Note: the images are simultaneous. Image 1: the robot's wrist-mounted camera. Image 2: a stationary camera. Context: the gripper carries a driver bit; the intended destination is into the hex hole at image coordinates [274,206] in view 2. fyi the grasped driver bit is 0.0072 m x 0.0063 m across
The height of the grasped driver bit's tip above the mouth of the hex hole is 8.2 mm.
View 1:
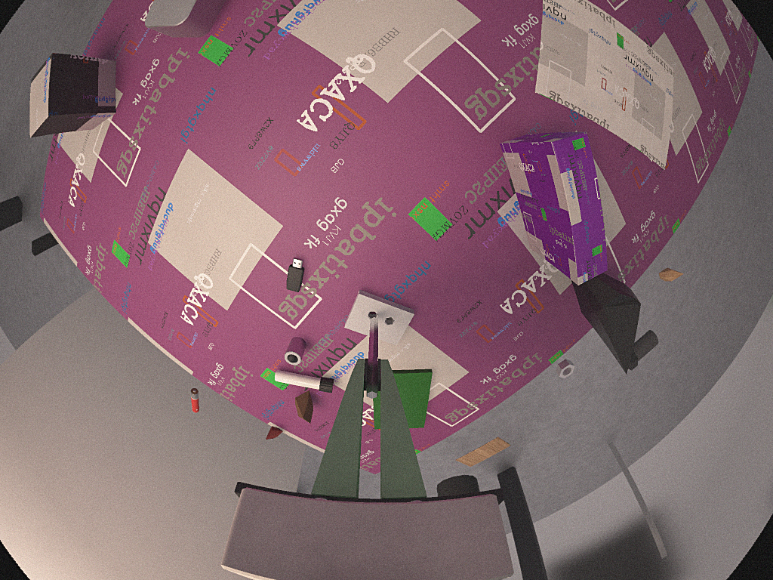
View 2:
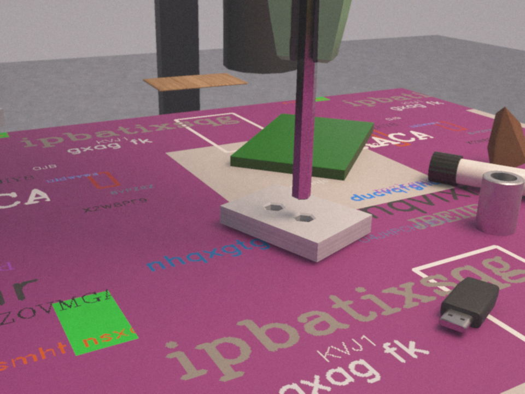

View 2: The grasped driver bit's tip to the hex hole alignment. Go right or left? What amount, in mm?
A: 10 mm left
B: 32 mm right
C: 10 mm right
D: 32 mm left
A
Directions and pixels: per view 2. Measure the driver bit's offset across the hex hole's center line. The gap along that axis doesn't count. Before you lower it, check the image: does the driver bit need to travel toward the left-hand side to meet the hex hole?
Yes
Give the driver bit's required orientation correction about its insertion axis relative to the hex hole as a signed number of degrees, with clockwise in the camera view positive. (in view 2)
21.6°
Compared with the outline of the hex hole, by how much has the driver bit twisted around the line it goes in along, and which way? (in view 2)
Anticlockwise, 21.6°.
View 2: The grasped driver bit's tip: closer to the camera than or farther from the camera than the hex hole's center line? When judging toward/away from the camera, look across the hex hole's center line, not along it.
Closer
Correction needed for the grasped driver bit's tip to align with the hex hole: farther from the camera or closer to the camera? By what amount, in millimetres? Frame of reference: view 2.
9 mm farther
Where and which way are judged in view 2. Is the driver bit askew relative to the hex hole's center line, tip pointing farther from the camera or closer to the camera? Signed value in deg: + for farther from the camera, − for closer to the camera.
0.0
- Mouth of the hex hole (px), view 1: (389, 321)
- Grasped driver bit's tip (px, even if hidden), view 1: (374, 320)
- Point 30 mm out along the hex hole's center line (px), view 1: (390, 343)
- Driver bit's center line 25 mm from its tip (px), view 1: (373, 339)
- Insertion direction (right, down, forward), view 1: [0.01, -0.44, 0.90]
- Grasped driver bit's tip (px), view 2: (301, 197)
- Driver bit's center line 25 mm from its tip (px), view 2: (304, 132)
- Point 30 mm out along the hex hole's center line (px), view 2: (276, 133)
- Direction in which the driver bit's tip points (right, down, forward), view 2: [-0.02, 0.93, 0.37]
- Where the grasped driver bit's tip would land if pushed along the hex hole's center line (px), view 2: (300, 217)
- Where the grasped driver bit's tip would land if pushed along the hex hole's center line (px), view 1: (374, 315)
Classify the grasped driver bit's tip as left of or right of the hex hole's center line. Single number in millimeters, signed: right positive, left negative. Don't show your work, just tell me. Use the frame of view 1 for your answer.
-12
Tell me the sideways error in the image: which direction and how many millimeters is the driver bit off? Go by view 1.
Left, 12 mm
